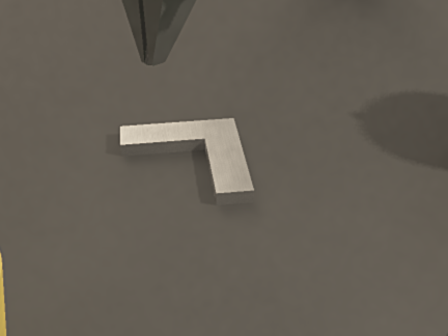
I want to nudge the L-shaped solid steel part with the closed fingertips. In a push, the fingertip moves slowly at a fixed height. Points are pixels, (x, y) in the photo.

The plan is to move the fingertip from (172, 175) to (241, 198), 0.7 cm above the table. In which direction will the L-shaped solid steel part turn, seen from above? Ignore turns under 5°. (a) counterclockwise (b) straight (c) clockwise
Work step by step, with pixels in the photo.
In the photo, it goes mostly right.
The center of mass is at (199, 150).
The push's line passes below the center of mass.
Pushing right, below the center of mass, turns it counterclockwise.
Answer: a
